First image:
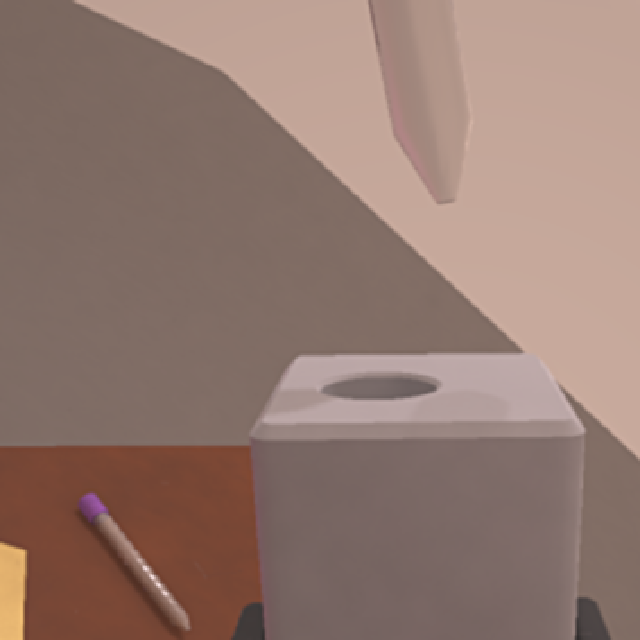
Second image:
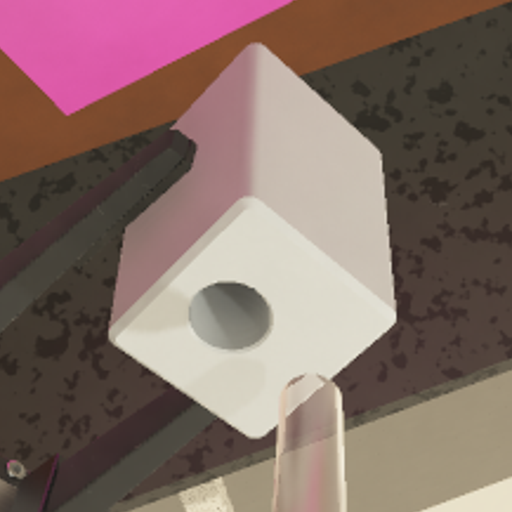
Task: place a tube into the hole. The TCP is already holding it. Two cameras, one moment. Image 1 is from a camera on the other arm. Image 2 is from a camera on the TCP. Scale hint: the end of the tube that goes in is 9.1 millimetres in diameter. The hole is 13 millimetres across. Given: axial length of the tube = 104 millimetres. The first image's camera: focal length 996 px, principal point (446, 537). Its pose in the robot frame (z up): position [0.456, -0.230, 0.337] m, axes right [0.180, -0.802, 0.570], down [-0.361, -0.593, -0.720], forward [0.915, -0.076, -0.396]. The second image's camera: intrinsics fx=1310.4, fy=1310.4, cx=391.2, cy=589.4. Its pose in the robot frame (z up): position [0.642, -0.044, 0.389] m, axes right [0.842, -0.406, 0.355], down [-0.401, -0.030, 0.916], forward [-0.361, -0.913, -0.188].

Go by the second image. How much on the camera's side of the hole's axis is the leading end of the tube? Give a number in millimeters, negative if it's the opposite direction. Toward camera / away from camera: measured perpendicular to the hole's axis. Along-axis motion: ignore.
+2.7
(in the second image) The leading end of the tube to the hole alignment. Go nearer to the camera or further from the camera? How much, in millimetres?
further, 2.7 mm
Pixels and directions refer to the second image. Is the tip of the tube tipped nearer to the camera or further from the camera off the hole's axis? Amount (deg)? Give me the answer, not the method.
further, 14°
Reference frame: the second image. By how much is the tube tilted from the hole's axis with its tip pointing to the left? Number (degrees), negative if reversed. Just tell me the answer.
-1
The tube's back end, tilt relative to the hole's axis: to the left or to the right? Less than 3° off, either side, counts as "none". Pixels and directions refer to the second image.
none
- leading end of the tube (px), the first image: (446, 201)
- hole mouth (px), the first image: (378, 385)
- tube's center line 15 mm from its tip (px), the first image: (421, 62)
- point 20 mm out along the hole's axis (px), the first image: (373, 194)
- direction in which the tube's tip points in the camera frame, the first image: [0.19, 0.96, 0.20]
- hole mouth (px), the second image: (229, 318)
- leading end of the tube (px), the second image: (311, 380)
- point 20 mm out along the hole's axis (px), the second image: (225, 397)
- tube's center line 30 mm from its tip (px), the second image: (309, 473)
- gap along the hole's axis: 18.7 mm
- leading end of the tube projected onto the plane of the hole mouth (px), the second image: (310, 307)
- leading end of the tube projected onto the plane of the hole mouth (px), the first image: (447, 365)
